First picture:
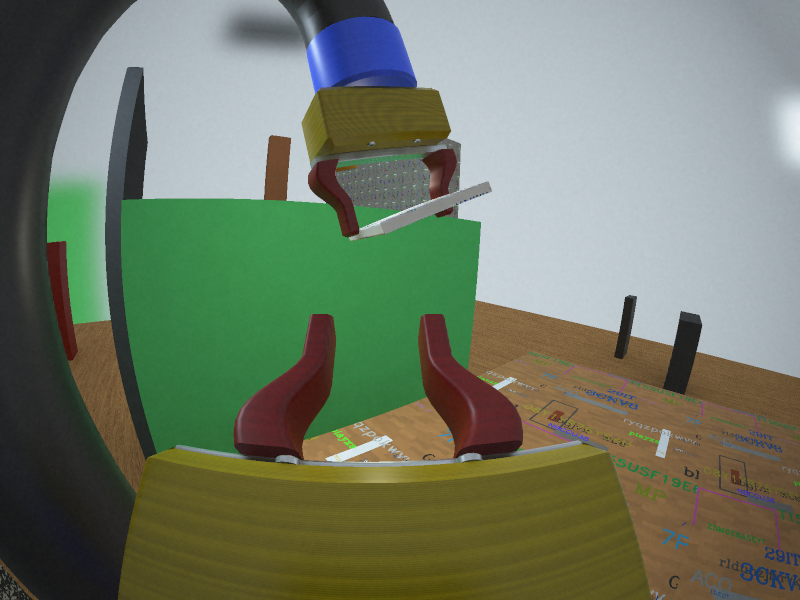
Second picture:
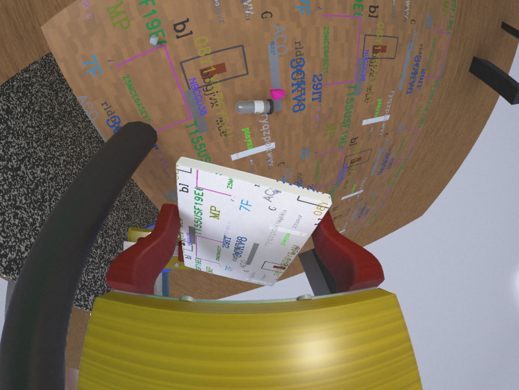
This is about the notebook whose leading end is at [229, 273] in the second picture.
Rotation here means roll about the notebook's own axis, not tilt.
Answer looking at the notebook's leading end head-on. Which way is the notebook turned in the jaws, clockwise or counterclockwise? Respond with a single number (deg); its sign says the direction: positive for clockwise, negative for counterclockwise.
-10
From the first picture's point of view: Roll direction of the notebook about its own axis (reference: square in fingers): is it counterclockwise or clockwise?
counterclockwise
